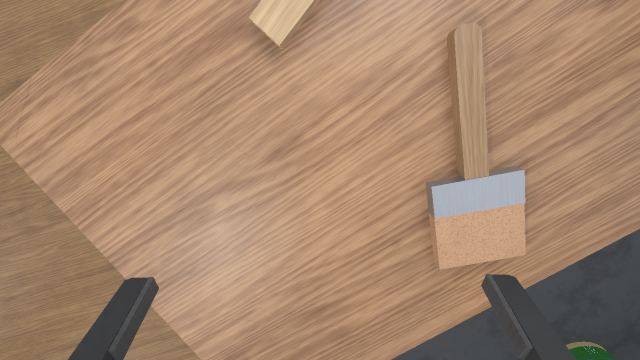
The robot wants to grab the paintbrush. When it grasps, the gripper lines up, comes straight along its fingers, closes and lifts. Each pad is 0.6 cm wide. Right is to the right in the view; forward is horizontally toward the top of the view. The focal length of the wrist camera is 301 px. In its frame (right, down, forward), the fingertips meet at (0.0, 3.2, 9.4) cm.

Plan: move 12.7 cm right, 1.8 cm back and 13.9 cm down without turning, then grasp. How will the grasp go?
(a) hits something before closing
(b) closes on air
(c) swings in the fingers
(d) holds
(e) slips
d

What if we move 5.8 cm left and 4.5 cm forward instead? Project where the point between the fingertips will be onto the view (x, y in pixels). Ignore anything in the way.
(107, 135)

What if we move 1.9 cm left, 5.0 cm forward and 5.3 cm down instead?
(276, 112)
